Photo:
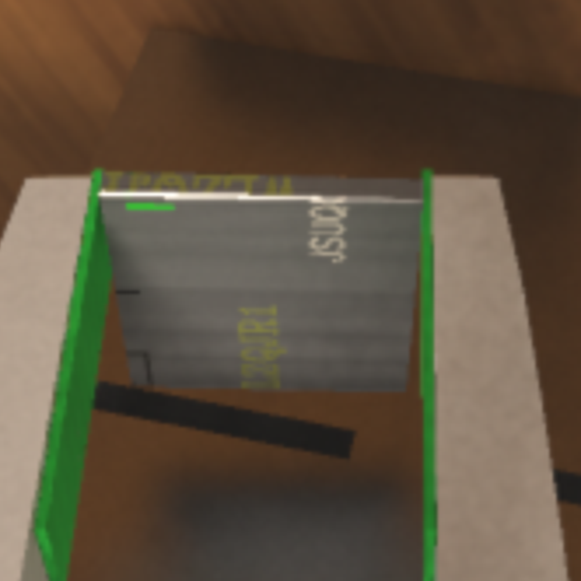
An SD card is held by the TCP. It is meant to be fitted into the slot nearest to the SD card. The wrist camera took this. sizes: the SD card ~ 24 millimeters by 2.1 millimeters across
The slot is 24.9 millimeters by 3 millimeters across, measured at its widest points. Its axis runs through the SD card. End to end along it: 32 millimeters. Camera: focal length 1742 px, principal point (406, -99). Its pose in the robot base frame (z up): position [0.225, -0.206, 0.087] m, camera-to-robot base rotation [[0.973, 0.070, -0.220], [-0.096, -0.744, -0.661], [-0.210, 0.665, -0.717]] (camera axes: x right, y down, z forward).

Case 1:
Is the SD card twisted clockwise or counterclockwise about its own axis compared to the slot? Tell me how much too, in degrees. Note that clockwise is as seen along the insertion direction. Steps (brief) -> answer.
Across its leading end, its midline runs from (133, 376) to (405, 382)
Matched to the slot, that would run from (139, 350) to (402, 409)
So it's rolled about 12° counterclockwise
=> counterclockwise, 12°
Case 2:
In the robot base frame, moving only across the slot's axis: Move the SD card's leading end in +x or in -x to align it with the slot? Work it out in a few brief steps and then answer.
Move right ≈ -4.7 mm, along [0.92, -0.09, -0.37]
Move away from the camera ≈ 2.1 mm, along [-0.37, 0.04, -0.93]
x: -4.7 × 0.92 + 2.1 × -0.37 = -5.1 mm
=> -x
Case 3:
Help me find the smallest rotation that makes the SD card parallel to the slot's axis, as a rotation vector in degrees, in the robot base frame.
[-5, 1, 4]
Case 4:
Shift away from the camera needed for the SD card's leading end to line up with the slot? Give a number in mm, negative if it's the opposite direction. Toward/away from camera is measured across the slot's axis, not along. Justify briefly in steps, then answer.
Leading end at (269, 379), slot at (221, 419)
Gap along the axis ≈ 8.7 mm
Pushed straight in, it lands at (275, 431)
Its miss has a component of 20.4 px towards the camera
Scale that way ≈ 9.72 px/mm
Offset = 20.4 / 9.72 = 2.1 mm
=> 2.1
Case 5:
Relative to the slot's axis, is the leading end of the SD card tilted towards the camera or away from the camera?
away
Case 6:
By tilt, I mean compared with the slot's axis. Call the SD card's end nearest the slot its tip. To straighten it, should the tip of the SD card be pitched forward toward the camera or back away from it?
The tip should be pitched forward toward the camera.
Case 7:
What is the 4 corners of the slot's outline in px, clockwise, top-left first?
(98, 380), (356, 430), (348, 459), (87, 408)
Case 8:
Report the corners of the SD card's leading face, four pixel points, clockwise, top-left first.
(134, 365), (405, 371), (405, 393), (132, 387)
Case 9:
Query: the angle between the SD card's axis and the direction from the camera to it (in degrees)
26°
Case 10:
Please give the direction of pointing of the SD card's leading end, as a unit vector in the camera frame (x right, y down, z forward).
[-0.04, 0.66, 0.75]
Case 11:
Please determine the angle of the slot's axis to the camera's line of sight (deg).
31°
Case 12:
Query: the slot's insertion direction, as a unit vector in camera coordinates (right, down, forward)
[0.00, 0.73, 0.68]
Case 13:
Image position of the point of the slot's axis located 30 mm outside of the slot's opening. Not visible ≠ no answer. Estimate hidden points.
(194, 221)
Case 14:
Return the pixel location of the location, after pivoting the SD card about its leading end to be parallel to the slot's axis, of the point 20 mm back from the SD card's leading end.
(256, 243)
